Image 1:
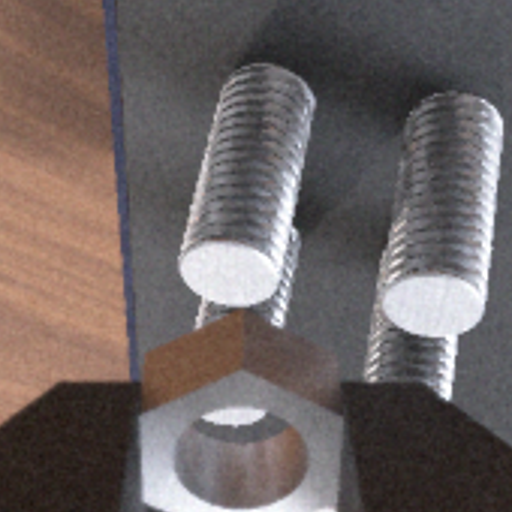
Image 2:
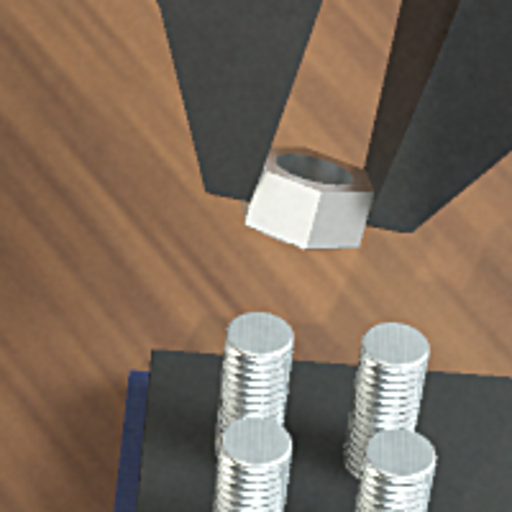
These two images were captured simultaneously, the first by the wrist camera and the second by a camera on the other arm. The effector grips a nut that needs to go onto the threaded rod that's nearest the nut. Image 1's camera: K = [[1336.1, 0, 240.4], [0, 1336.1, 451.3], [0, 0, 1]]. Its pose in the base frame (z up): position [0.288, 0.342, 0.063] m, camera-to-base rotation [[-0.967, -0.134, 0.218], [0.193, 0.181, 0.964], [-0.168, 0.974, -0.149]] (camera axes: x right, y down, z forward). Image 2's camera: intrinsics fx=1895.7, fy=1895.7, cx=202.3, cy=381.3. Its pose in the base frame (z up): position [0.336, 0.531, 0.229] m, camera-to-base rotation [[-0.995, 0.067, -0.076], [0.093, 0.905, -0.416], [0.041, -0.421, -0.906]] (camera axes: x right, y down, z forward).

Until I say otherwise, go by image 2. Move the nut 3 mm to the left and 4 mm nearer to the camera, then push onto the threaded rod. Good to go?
No. Tilt the nut's rear end 8° to the left and 19° nearer to the camera, pivoting on its leading end. Then make that move, and slide it straight on.
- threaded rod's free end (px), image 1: (228, 276)
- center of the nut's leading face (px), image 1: (240, 394)
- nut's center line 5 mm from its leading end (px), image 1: (240, 442)
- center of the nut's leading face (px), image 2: (298, 226)
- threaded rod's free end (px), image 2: (260, 333)
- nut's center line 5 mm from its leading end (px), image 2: (309, 184)
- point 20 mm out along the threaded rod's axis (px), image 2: (275, 192)
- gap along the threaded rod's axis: 13 mm
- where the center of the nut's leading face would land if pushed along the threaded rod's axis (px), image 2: (287, 314)
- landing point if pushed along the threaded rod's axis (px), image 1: (270, 250)
